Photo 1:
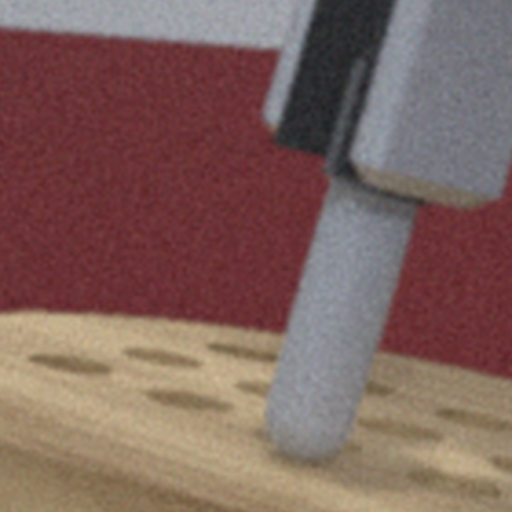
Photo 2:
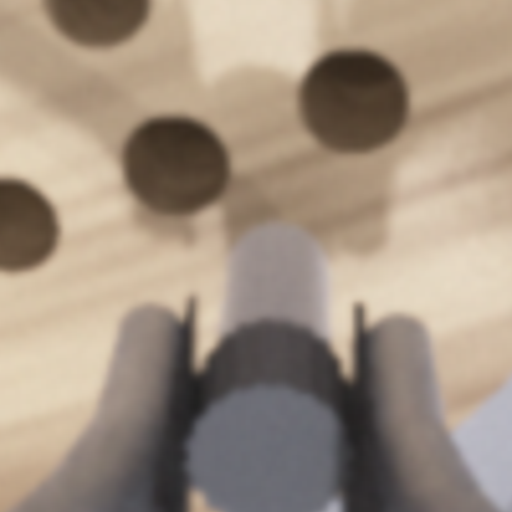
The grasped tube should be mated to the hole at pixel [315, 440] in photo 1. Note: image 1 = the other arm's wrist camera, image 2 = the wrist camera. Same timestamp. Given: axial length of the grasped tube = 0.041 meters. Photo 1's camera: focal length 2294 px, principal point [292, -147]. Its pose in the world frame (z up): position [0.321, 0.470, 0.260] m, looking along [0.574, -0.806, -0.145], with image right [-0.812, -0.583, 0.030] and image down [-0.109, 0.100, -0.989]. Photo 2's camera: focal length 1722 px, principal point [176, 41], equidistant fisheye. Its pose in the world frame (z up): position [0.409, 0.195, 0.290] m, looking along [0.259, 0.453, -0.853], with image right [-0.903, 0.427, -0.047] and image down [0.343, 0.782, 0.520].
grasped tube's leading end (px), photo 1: [296, 459]
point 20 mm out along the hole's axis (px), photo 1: [346, 256]
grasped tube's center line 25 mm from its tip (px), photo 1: [365, 224]
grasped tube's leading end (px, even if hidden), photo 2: [278, 257]
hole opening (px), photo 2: [175, 165]
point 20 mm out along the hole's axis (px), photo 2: [138, 261]
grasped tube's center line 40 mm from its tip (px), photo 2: [269, 453]
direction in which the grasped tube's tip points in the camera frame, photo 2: [0.07, -0.23, 0.97]
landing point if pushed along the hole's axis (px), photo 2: [278, 255]
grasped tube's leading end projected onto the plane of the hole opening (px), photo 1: [295, 461]
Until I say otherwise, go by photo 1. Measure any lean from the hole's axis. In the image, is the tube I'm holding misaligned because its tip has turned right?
No
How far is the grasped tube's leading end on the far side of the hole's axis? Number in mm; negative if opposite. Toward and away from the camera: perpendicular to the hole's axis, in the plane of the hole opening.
-12.7
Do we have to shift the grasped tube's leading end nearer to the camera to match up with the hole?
no
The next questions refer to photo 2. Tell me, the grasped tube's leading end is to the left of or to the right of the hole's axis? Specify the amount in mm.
right, 11.4 mm
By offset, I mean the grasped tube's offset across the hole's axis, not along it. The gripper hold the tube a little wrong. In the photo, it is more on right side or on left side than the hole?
Right side
